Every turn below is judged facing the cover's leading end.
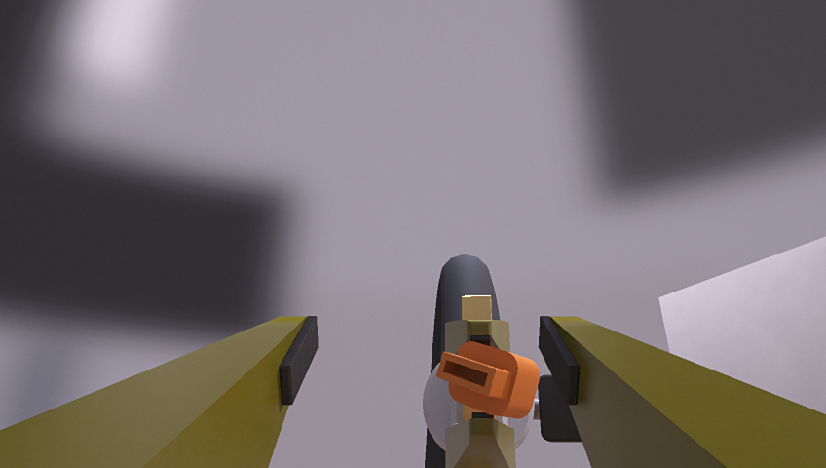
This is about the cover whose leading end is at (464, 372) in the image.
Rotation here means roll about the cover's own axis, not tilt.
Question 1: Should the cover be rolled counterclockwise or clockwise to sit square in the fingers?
Counterclockwise
